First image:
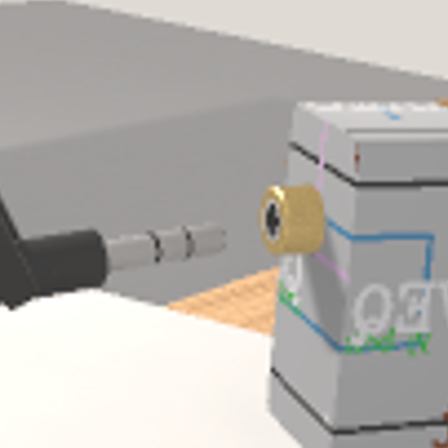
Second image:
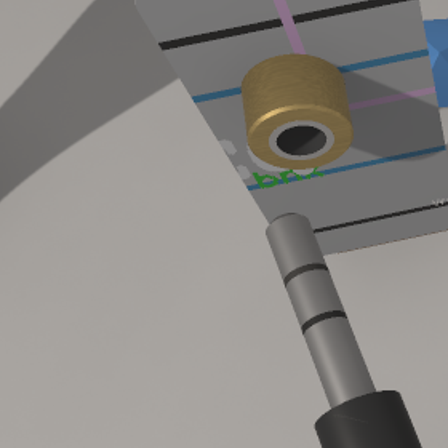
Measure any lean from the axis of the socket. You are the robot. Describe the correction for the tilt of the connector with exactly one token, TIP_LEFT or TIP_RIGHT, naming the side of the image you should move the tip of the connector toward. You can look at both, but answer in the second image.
TIP_RIGHT
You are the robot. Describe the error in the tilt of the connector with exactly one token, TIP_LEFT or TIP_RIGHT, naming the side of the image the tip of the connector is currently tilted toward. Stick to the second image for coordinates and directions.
TIP_LEFT
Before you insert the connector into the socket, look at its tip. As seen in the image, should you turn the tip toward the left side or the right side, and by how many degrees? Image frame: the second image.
The right side, 11 degrees
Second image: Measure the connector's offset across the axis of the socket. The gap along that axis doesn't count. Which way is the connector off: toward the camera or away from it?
Away from the camera, 5.8 mm.
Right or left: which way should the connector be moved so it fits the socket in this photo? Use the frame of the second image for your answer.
right
